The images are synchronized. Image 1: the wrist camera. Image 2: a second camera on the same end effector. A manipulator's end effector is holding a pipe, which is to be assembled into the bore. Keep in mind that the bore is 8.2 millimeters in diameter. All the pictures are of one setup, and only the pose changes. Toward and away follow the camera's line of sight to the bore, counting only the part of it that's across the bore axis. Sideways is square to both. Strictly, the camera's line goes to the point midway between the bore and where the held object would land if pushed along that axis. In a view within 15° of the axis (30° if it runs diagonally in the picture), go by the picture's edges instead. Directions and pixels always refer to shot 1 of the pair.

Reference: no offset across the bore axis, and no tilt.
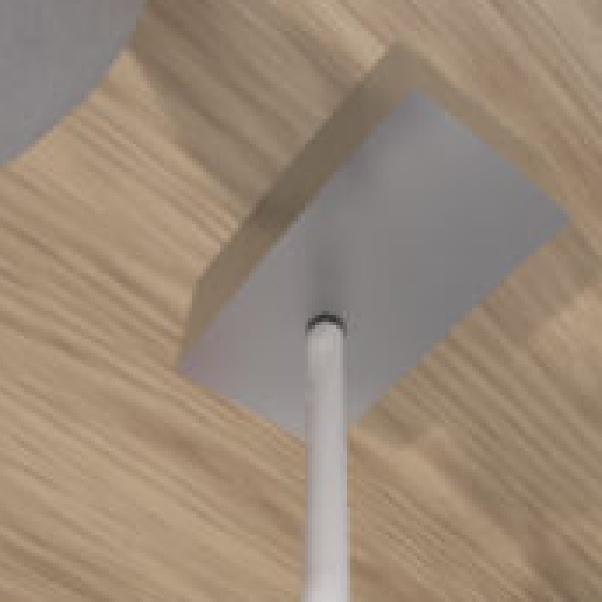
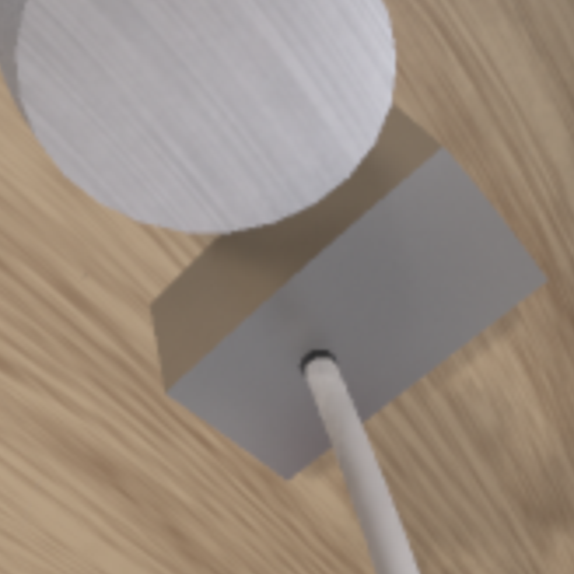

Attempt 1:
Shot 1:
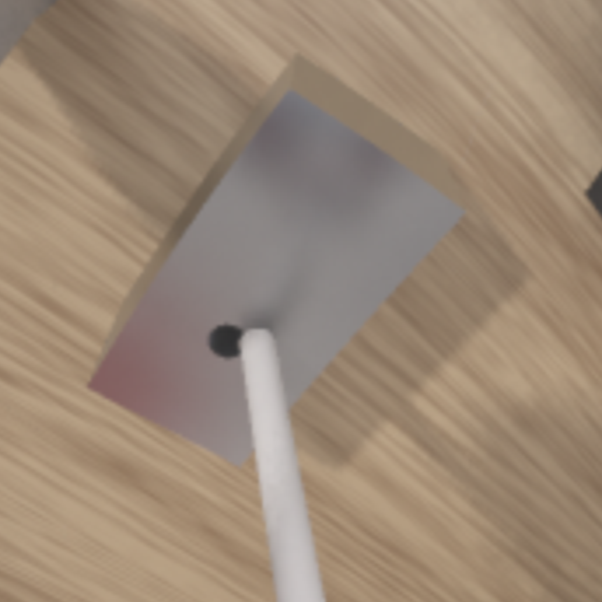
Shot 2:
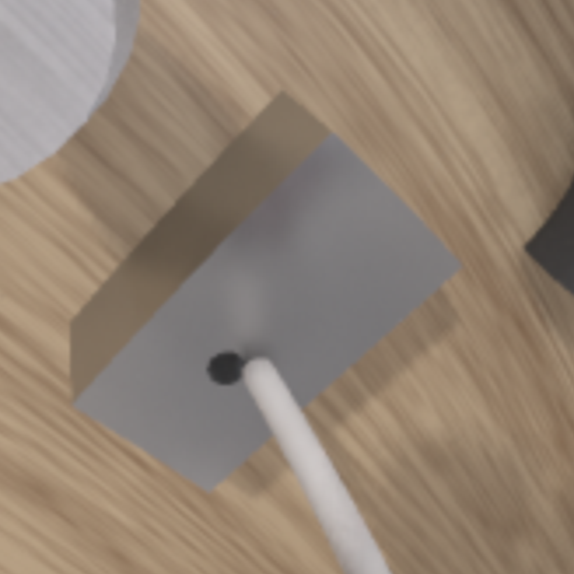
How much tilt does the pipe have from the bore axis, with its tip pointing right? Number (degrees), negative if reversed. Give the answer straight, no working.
-9
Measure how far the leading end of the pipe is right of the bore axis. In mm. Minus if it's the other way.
6.0
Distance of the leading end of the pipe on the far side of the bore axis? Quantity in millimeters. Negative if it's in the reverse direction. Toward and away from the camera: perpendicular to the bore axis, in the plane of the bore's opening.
-2.0
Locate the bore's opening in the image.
(227, 341)
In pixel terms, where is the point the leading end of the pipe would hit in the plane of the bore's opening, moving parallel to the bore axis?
(257, 337)

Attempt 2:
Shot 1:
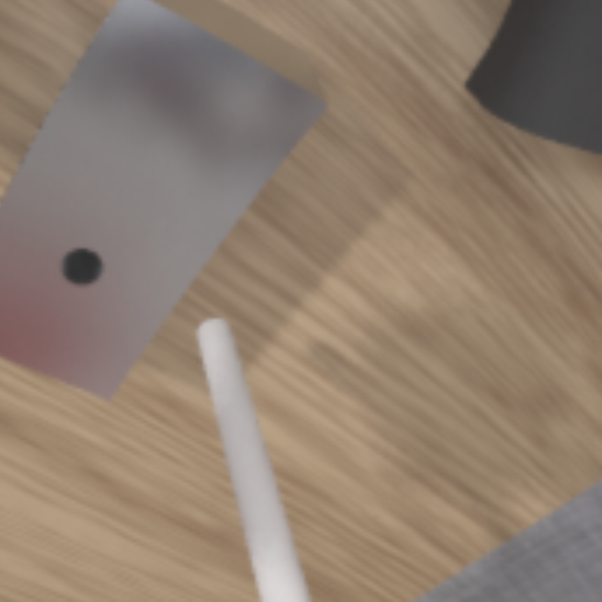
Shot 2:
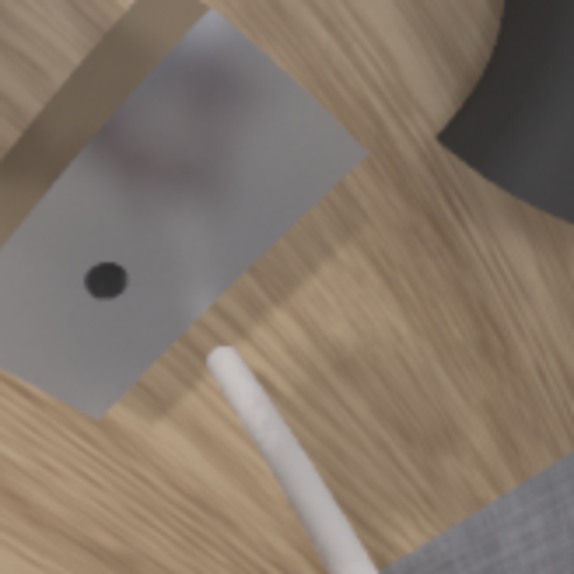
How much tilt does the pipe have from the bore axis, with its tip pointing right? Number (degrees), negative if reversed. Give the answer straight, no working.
-7
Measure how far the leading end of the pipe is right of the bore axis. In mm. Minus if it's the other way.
27.1
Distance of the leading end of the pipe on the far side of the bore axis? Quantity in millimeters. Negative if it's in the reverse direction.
11.9
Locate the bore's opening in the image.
(82, 267)
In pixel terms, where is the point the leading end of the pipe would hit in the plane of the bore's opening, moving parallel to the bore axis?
(214, 327)

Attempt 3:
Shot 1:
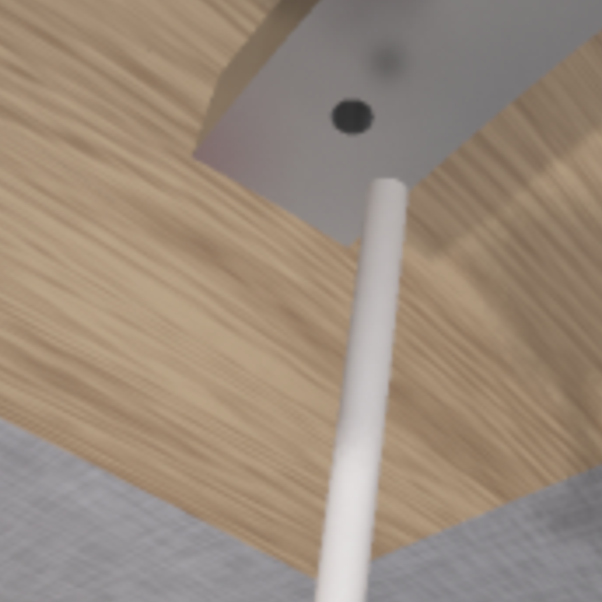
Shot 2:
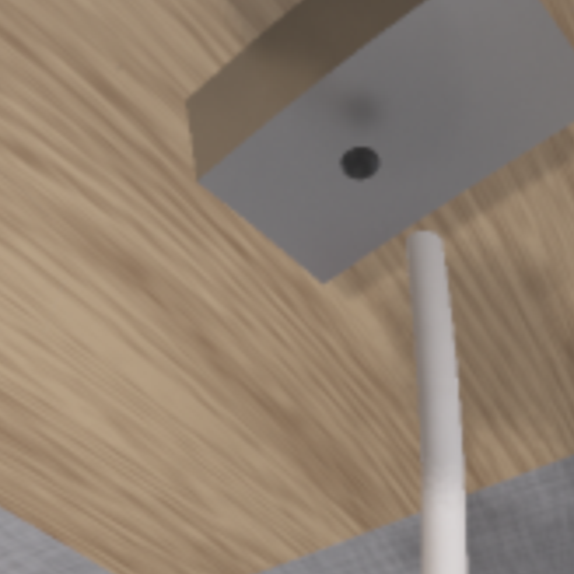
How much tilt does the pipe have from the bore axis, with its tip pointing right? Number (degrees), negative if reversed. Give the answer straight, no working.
4
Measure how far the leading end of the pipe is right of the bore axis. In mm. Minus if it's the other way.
6.7
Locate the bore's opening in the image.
(352, 117)
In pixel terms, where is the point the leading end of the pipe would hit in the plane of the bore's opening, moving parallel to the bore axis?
(387, 118)

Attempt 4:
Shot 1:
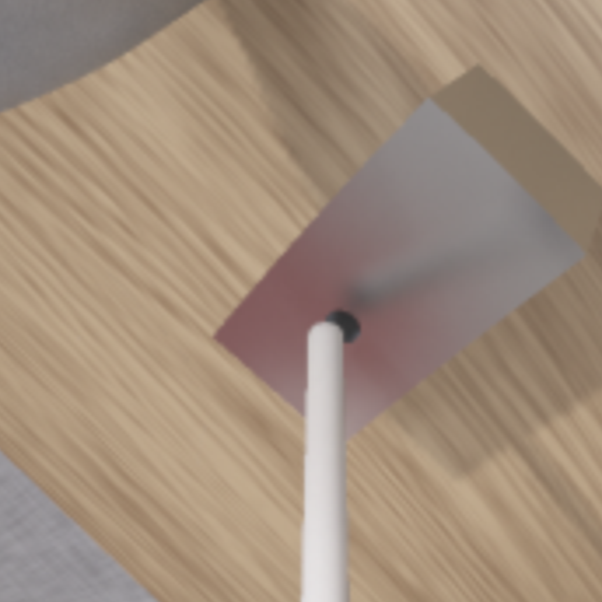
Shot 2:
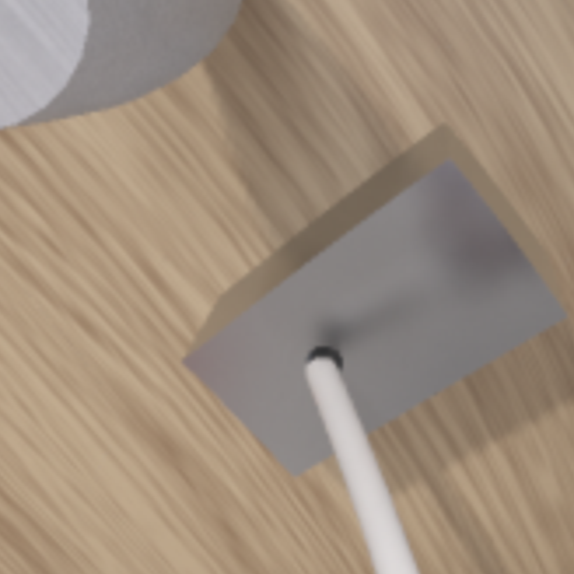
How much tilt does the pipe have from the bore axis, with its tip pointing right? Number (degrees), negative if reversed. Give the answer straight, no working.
-20
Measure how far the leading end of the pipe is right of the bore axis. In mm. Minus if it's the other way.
-1.5
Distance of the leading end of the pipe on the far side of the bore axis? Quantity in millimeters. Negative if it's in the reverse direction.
-2.0
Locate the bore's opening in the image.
(342, 326)
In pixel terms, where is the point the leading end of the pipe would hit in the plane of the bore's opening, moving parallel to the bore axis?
(341, 316)
